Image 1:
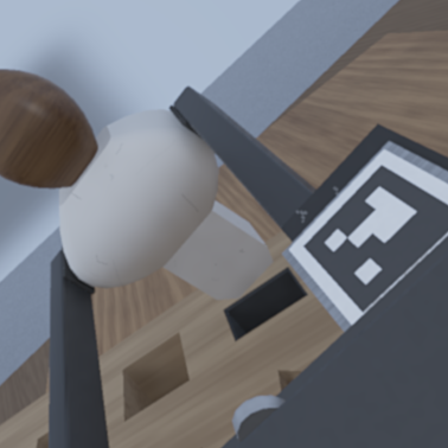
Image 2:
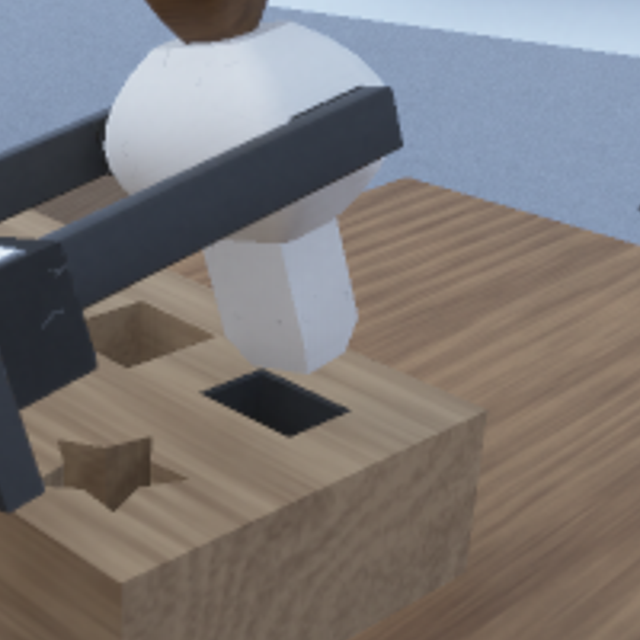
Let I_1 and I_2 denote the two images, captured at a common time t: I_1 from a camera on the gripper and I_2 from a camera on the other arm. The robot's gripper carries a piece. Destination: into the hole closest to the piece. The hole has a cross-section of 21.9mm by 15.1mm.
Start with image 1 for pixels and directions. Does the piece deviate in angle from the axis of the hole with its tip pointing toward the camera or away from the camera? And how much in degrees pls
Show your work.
If it were straight, the piece would be seen about 61° from end-on
It's seen about 55° from end-on
Its back end leans 61 - 55 = 6° toward the camera, so its tip points away from the camera
So: 6° away
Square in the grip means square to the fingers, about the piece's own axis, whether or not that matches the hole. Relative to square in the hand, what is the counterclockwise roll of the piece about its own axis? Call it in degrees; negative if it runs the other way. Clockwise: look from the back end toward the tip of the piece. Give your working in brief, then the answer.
Across its tip, its midline runs from [233, 288] to [266, 252]
Square in the fingers, that would run from [233, 288] to [266, 252]
So it's rolled about 0°
So: 0
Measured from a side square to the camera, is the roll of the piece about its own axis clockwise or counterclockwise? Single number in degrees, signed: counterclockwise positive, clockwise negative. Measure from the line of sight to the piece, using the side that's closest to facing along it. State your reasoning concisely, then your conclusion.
Across its tip, its midline runs from [233, 288] to [266, 252]
Square to the camera, that would run from [236, 291] to [263, 249]
So it's rolled about 16° clockwise
So: -16
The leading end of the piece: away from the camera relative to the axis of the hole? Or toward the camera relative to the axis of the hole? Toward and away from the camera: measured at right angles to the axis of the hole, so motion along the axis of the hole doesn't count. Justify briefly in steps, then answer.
Image 1: tip at [249, 270], hole at [262, 302]
Image 2: tip at [298, 359], hole at [274, 401]
Let g be the gap along the axis, d the offset away from image 1's camera, and s the offset to the right in image 1
s ≈ 3.3 mm
In image 1 it looks 8.7 mm out along the axis: 0.84 g + 0.53 d - 0.01 s = 8.7
In image 2 it looks 3.8 mm across the axis (right is positive): 0.6 d + 0.8 s = 3.8
Solving: g = 9.2 mm, d = 1.9 mm
So: away
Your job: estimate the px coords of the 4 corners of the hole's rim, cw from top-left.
[225, 309], [286, 269], [304, 295], [236, 338]
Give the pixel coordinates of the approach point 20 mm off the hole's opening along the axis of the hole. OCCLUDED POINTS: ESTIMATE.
[219, 253]
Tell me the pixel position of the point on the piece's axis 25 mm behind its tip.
[181, 227]
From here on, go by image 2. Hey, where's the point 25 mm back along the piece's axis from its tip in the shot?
[267, 228]
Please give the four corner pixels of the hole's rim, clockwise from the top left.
[204, 392], [262, 370], [346, 410], [288, 435]
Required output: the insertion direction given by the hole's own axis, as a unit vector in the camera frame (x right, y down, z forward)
[-0.03, 0.87, 0.50]
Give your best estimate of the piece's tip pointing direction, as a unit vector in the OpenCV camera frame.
[0.24, 0.88, 0.42]
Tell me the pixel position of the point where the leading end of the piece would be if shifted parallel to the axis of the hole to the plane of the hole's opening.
[295, 403]
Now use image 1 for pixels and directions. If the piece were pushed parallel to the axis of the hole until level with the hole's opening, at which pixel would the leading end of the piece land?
[268, 292]
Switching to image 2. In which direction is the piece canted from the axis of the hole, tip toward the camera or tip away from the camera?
toward
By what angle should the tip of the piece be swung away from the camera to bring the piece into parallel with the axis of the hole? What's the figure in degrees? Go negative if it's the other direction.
3
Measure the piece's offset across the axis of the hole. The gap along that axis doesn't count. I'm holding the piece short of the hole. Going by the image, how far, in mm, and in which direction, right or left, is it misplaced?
3.8 mm, right
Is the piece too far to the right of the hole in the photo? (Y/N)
Y
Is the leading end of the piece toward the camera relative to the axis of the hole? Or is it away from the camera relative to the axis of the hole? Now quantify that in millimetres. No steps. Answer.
0.3 mm toward
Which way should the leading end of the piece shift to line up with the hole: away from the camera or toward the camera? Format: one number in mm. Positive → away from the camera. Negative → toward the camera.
0.3
